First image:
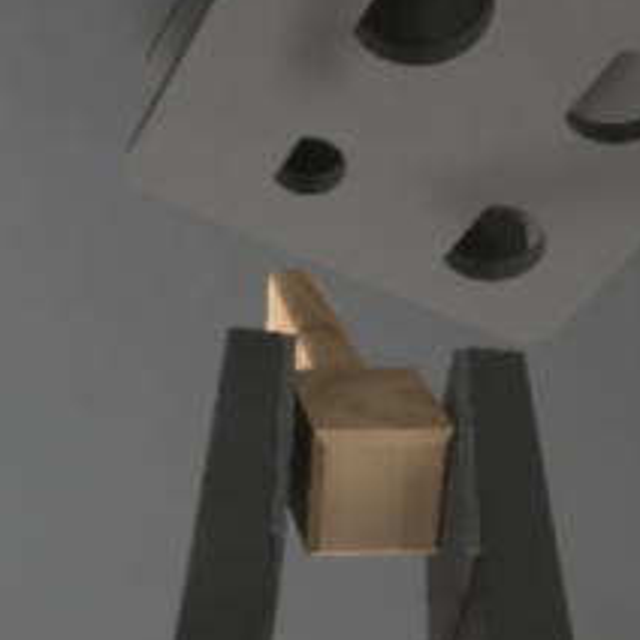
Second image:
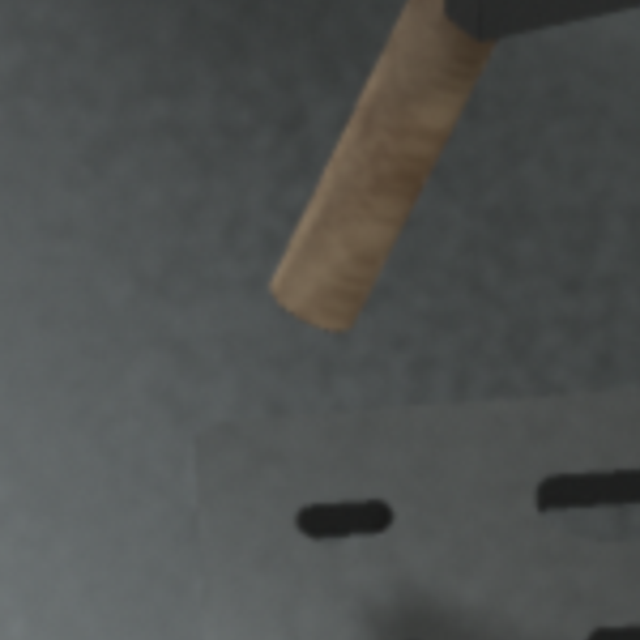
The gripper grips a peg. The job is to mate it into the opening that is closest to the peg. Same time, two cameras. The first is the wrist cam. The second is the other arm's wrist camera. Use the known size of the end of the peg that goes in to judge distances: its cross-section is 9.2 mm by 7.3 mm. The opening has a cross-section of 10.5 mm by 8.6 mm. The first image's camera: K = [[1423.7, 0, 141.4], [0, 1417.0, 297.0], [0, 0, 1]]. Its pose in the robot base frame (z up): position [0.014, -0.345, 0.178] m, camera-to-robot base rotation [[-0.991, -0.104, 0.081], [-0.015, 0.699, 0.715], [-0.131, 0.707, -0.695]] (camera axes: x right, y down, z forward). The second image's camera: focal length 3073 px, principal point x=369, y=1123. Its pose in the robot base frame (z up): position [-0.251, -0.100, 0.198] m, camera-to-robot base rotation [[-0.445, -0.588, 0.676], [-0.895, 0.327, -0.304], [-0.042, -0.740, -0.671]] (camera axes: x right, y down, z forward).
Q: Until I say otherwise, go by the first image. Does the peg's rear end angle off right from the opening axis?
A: Yes

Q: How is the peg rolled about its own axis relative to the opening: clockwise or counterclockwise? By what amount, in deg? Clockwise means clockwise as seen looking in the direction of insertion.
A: Counterclockwise, 23°

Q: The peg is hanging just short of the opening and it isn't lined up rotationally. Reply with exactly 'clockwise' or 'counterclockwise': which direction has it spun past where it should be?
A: counterclockwise

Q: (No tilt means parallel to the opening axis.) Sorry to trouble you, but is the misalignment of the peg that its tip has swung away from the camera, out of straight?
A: Yes

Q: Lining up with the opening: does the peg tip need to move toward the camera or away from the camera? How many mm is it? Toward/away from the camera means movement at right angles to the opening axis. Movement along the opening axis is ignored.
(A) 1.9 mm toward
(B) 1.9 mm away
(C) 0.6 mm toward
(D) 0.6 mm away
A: A
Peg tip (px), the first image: x=289, y=302
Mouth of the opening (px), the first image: x=308, y=166
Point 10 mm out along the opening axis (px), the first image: x=304, y=215
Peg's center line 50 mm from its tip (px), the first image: x=375, y=484
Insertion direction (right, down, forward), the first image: [0.13, -0.71, 0.69]
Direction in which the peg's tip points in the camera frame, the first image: [-0.06, -0.34, 0.94]
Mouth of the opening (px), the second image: x=344, y=518
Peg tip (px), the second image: x=311, y=305
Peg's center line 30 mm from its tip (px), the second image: x=443, y=39
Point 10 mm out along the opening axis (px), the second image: x=340, y=434
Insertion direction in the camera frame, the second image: [0.04, 0.74, 0.67]
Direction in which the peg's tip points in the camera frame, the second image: [-0.43, 0.69, 0.58]
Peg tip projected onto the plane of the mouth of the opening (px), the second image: x=324, y=518
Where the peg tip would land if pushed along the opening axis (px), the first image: x=299, y=176

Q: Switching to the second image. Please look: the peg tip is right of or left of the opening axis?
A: Left

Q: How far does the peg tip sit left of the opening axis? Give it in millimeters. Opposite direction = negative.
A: 2.2
